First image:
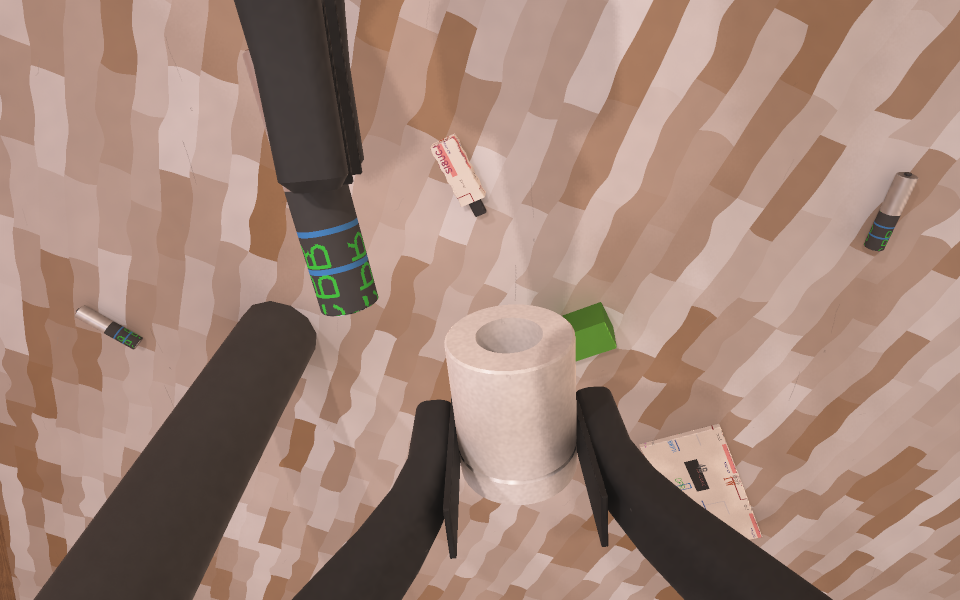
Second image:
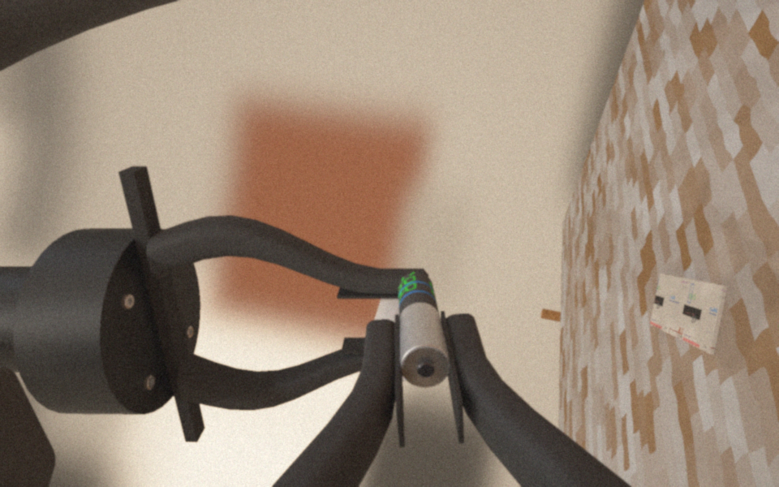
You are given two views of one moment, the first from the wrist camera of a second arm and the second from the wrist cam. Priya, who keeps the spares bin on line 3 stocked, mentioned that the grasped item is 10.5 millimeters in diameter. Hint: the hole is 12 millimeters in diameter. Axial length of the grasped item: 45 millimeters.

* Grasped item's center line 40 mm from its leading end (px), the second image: (424, 357)
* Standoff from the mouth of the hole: 5 mm
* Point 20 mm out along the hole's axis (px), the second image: (391, 394)
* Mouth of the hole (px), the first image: (509, 334)
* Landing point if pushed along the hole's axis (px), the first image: (356, 331)
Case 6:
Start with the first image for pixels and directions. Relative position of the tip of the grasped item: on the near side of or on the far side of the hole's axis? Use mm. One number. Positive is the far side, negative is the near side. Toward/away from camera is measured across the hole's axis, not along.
10
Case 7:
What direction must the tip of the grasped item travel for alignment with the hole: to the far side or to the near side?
Near side
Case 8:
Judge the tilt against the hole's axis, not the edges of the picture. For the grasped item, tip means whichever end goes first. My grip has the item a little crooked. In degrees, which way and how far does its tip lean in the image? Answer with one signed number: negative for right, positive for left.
-5°
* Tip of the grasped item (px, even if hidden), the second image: (415, 287)
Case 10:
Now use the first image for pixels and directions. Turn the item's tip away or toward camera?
away
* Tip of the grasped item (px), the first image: (350, 305)
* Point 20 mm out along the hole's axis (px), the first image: (500, 227)
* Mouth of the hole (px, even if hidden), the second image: (399, 354)
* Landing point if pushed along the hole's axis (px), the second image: (417, 279)
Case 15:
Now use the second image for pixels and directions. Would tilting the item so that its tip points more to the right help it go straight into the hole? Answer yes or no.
yes
